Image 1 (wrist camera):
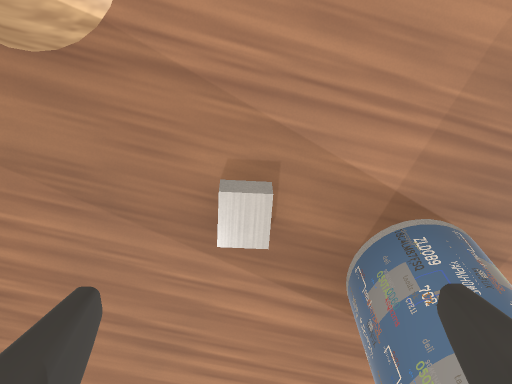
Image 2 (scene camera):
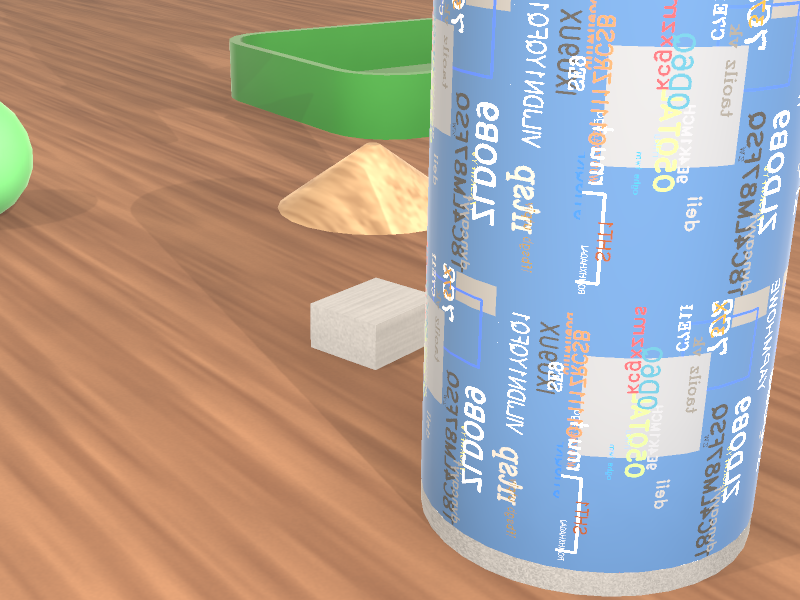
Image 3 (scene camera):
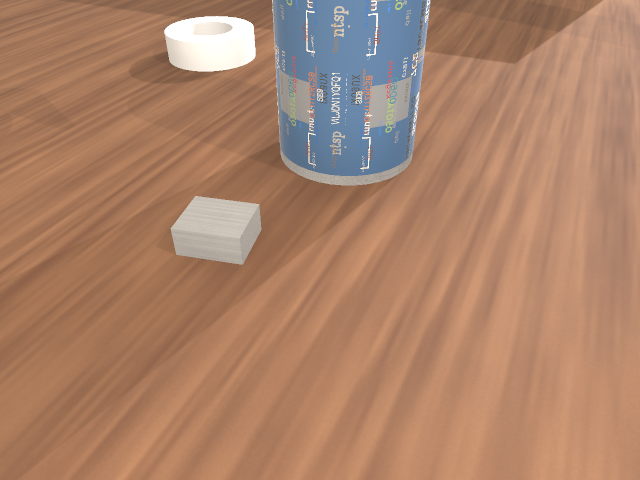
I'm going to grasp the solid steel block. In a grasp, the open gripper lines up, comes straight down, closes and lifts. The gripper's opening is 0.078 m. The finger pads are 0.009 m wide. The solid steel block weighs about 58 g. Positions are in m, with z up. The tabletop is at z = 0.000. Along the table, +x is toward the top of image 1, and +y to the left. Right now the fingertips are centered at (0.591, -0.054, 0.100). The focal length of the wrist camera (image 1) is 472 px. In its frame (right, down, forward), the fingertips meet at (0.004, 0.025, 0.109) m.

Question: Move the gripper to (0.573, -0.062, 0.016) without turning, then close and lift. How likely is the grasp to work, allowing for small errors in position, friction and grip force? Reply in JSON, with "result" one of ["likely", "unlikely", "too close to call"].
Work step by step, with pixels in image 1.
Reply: Open fingertips: (182, 204) and (372, 203)
Their height above the table: 0.016 m
Way in: clear.
Between the pads: nothing. They close 0.004 m short of it.
Answer: {"result": "unlikely"}
